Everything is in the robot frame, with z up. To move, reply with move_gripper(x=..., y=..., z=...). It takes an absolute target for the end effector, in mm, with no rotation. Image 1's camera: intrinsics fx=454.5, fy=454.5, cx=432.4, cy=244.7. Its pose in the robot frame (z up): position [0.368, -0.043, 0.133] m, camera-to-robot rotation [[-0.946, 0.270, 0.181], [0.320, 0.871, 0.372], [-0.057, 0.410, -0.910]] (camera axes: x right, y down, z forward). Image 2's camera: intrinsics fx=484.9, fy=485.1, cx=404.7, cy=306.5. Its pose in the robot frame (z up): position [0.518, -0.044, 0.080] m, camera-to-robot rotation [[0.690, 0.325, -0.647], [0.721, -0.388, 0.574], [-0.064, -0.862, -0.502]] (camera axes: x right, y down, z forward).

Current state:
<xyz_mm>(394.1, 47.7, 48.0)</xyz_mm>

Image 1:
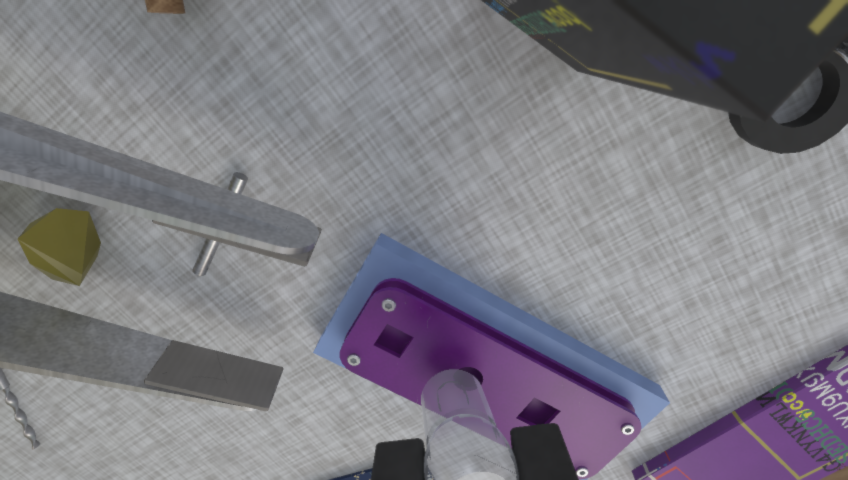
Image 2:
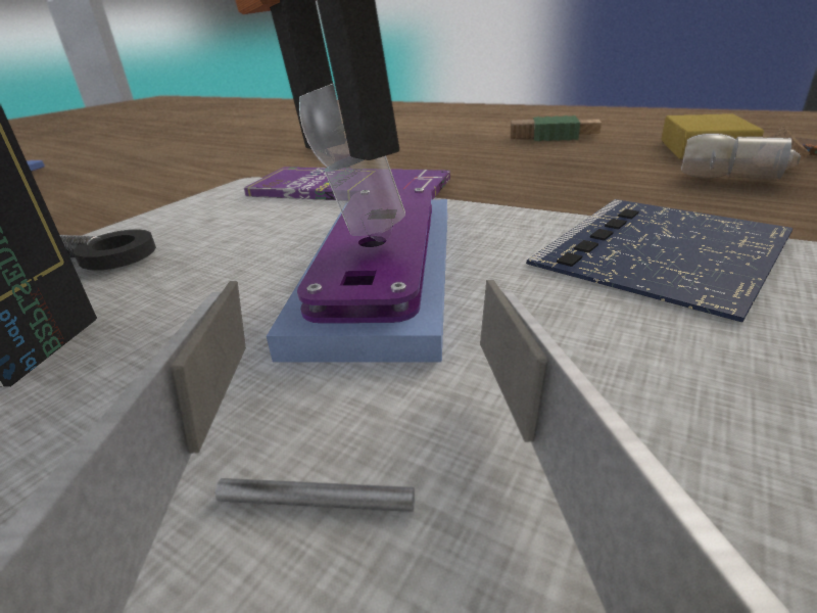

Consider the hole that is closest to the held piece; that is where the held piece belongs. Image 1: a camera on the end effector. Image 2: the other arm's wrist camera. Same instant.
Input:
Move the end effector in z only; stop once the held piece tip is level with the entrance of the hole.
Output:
move_gripper(x=394.1, y=47.7, z=45.4)
